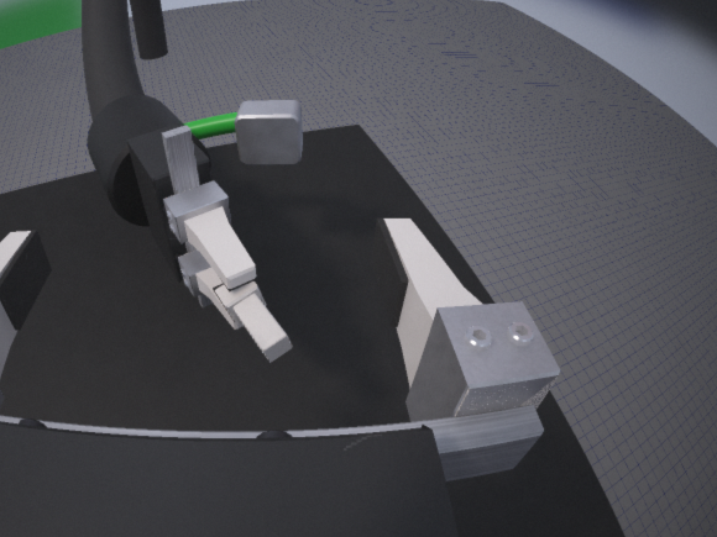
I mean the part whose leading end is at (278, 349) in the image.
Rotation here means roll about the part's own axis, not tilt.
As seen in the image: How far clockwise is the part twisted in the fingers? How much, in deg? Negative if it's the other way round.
-14
